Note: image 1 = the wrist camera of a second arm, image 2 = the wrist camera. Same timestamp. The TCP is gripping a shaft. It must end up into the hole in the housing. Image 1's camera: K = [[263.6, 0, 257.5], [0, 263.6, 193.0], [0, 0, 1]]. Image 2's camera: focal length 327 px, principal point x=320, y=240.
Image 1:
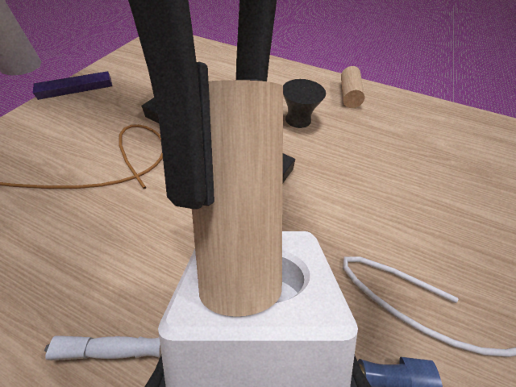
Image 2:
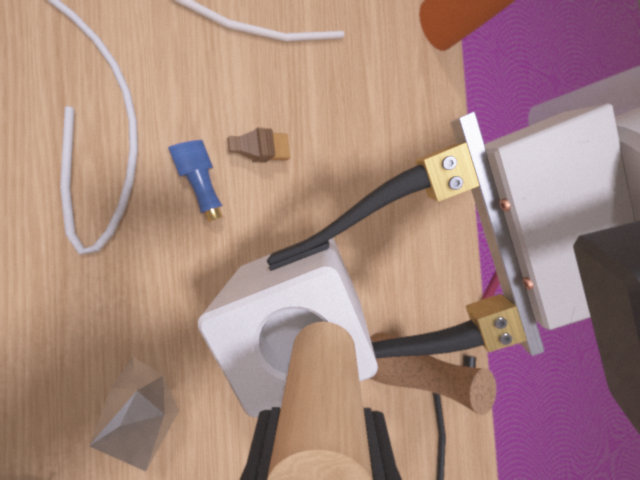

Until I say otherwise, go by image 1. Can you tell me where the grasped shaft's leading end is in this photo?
x=240, y=287

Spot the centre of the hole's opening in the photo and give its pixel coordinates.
x=260, y=270

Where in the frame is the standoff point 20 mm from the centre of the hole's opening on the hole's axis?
x=260, y=211

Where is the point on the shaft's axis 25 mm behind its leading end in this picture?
x=237, y=203

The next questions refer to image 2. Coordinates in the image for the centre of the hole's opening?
x=295, y=345

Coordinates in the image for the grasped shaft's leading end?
x=324, y=349

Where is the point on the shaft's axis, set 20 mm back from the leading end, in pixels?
x=322, y=387

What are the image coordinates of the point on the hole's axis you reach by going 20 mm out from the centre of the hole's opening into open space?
x=290, y=379

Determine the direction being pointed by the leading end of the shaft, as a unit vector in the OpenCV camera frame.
[0.03, -0.26, 0.97]

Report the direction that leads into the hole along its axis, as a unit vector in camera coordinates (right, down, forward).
[0.01, -0.23, 0.97]

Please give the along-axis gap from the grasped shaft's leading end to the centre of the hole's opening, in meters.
0.001

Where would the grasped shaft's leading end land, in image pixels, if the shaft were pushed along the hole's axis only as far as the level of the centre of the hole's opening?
x=324, y=349

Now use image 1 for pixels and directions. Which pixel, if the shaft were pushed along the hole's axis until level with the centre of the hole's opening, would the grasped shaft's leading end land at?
x=240, y=289

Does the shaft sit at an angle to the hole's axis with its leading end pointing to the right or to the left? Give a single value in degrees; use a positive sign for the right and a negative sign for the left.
+1.0

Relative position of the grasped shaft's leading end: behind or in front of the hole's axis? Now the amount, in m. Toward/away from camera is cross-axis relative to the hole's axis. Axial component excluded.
0.009 m in front

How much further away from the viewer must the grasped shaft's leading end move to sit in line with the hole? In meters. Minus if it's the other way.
+0.009

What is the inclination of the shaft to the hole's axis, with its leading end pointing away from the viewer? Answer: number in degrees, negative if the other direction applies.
-1.8

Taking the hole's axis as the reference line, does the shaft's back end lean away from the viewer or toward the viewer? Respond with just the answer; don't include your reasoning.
away

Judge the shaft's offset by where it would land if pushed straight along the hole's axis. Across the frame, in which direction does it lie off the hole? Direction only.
left

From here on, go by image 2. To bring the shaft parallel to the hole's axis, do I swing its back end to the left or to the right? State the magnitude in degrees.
1.1 degrees right

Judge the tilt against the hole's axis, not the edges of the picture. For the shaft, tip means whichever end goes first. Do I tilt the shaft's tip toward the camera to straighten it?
No.
